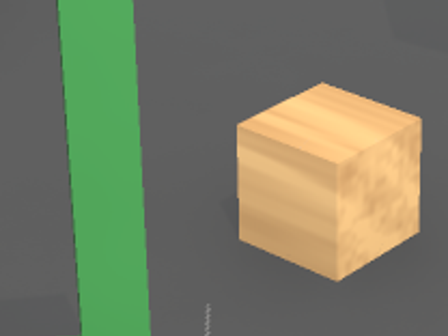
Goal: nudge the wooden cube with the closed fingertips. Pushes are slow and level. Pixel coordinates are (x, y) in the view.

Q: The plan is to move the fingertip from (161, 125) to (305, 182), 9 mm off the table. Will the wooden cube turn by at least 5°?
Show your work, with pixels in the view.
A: In the view, it goes mostly right.
The center of mass is at (329, 179). Projected to the push's height, it's at (329, 191).
The push's line passes through the center of mass.
Pushing right, through the center of mass, slides it with almost no turn.
Answer: No
